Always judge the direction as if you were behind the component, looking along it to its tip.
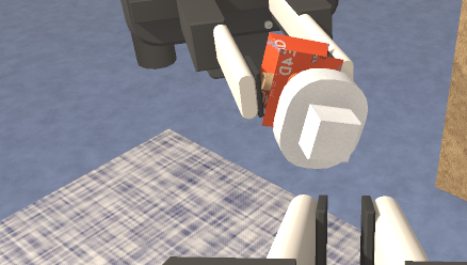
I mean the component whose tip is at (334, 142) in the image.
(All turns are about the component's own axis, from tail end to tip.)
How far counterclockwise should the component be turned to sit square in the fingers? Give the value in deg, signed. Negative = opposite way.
-18
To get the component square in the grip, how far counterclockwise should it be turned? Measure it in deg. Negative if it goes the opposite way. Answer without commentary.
-18
